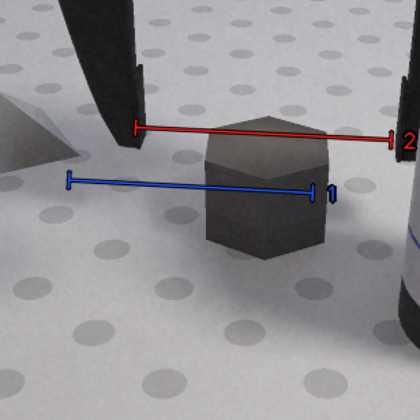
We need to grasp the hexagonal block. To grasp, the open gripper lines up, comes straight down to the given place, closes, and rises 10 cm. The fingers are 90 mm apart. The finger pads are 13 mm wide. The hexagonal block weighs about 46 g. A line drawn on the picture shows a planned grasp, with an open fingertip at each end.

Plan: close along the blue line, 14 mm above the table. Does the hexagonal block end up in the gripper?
No.
